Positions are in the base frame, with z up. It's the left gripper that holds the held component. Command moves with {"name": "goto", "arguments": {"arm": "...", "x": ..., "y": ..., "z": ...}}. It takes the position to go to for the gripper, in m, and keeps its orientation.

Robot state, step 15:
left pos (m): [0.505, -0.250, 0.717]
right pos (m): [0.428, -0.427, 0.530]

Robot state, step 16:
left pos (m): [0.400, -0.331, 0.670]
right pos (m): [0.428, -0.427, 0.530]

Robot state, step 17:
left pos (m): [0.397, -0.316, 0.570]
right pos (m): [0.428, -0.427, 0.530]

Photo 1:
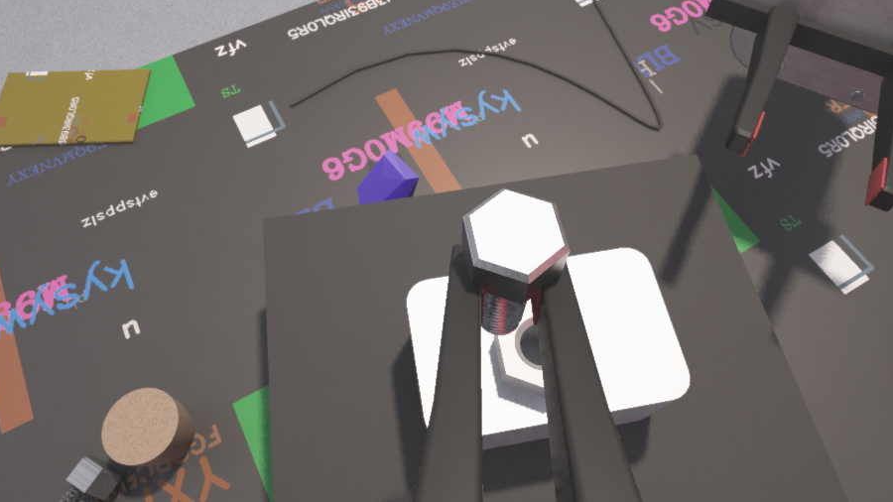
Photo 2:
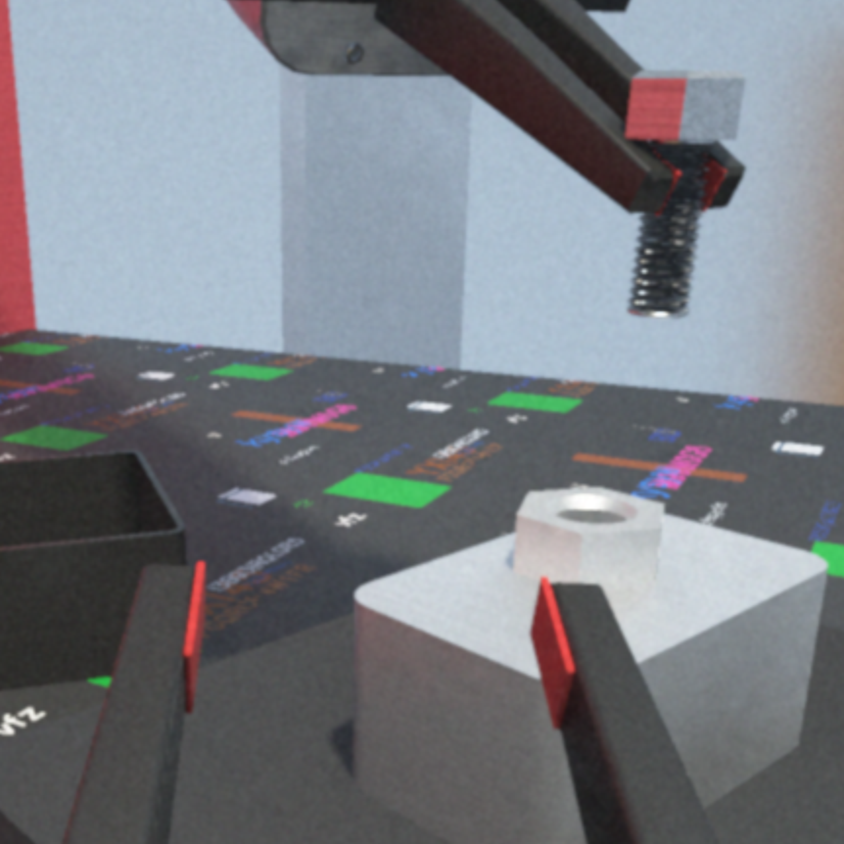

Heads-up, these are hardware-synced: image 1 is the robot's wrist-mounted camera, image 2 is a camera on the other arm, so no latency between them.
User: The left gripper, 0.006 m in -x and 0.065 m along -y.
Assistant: {"name": "goto", "arguments": {"arm": "left", "x": 0.391, "y": -0.381, "z": 0.570}}
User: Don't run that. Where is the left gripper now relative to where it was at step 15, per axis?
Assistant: [-0.108, -0.066, -0.147]
